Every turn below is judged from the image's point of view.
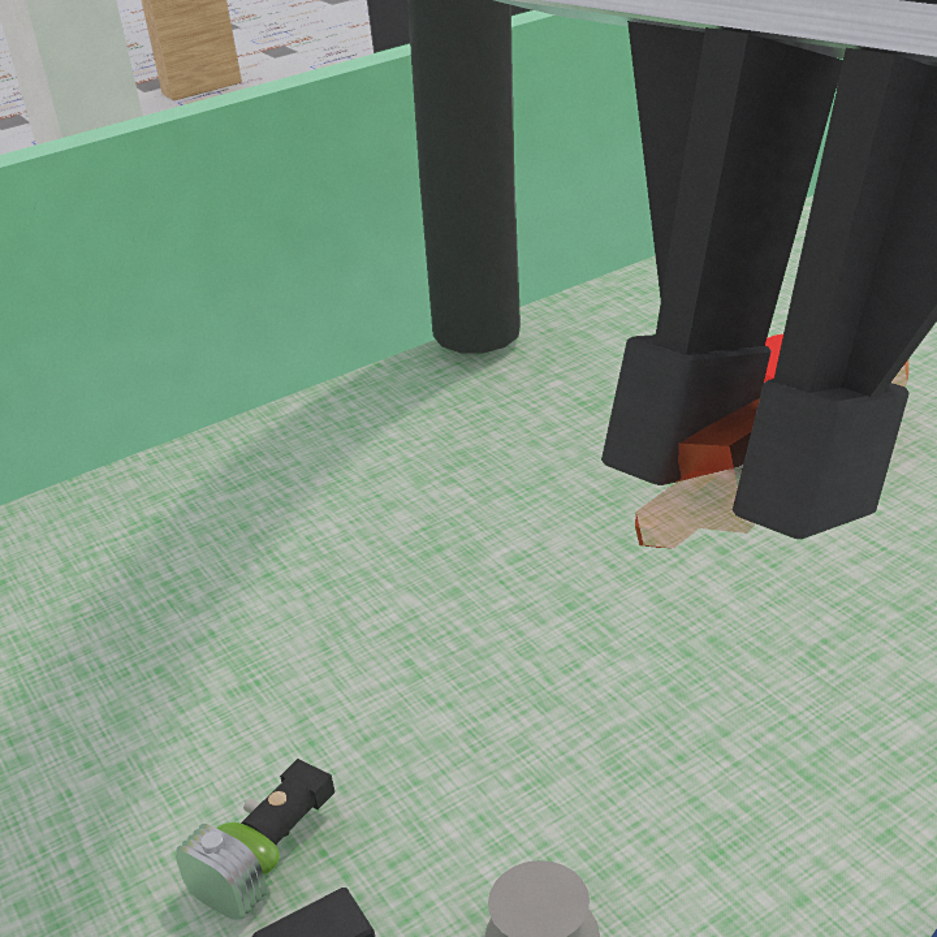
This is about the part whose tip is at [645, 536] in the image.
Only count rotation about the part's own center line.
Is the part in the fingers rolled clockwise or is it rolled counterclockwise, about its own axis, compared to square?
counterclockwise
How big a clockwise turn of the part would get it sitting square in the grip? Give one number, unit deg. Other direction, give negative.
17
